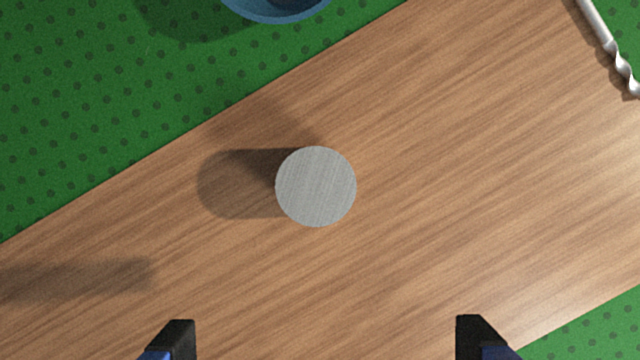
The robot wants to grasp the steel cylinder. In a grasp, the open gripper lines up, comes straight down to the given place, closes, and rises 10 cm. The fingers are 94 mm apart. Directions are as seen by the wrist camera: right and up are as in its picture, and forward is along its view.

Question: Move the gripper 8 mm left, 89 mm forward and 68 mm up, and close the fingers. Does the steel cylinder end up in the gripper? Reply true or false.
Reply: true

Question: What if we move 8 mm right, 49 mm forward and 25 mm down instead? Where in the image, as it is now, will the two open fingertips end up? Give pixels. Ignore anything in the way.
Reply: (245, 350) and (432, 347)

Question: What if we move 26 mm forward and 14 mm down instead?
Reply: (217, 351) and (432, 347)

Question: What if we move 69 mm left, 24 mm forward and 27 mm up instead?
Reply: (57, 259) and (274, 256)
